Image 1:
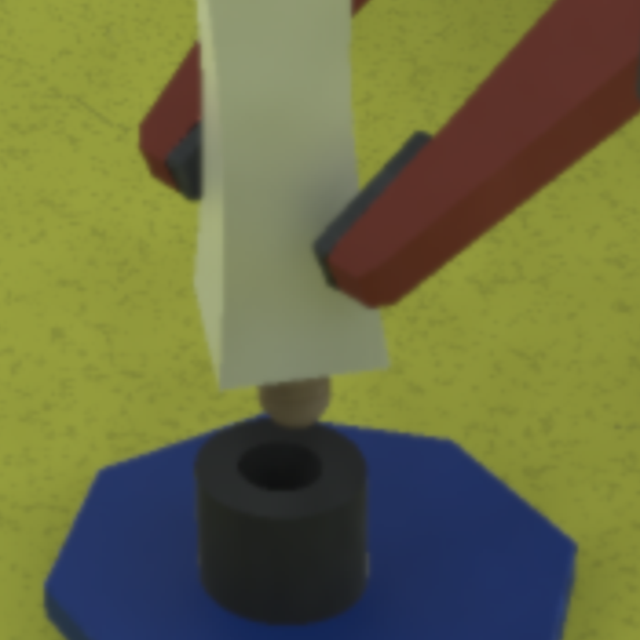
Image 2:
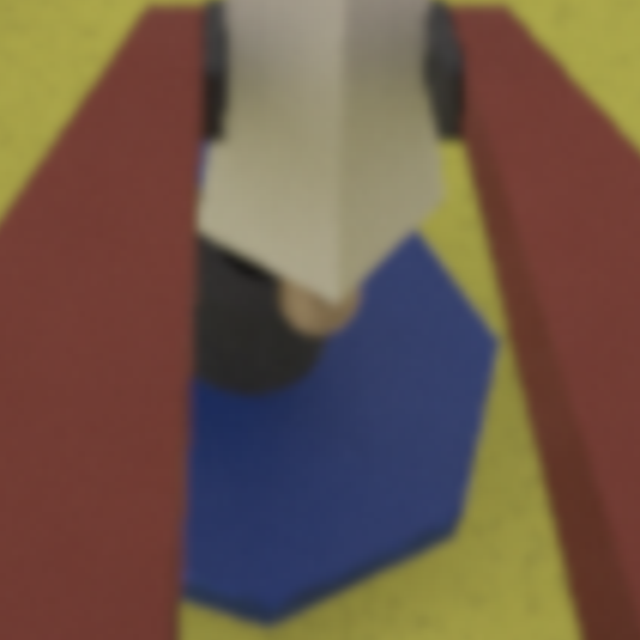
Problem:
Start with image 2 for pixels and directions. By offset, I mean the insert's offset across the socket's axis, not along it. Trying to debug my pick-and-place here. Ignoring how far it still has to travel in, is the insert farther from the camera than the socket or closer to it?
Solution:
Closer

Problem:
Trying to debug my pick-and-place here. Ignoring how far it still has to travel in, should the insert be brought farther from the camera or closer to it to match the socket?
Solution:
Farther

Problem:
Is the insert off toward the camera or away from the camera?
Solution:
toward the camera

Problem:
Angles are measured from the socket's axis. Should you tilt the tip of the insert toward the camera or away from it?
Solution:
away

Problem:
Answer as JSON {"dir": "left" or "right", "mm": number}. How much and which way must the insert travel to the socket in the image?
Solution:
{"dir": "left", "mm": 5.9}

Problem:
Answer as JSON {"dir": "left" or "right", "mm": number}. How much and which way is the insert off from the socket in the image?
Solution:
{"dir": "right", "mm": 5.9}

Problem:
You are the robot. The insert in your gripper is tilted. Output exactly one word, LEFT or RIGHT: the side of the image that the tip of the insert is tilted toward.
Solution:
RIGHT
